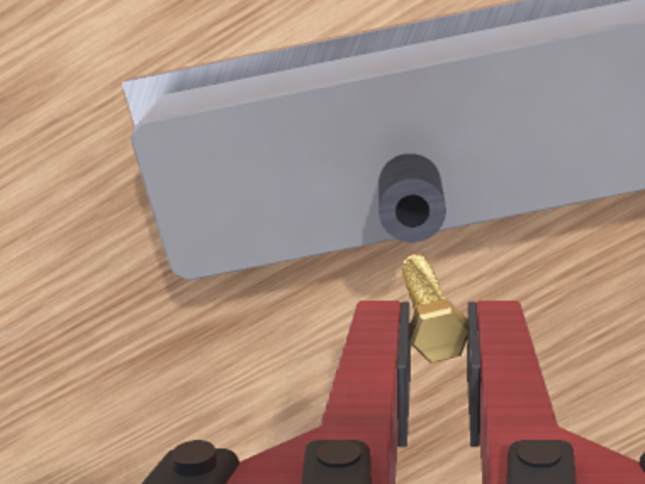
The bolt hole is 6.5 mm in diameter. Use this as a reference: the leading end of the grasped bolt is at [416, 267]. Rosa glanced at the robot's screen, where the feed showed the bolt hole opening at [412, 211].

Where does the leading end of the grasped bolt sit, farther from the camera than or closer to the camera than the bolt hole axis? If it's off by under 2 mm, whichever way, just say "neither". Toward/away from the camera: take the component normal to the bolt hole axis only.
neither

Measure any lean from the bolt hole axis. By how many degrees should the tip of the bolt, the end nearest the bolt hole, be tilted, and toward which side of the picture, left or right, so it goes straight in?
6° to the right
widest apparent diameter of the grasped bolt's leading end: 29 px
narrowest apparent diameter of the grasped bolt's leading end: 27 px
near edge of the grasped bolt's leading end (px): [415, 254]
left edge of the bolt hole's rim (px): [395, 212]
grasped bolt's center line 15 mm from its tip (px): [429, 305]
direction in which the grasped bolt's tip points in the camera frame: [-0.15, -0.35, 0.92]
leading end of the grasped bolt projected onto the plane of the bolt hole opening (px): [411, 210]
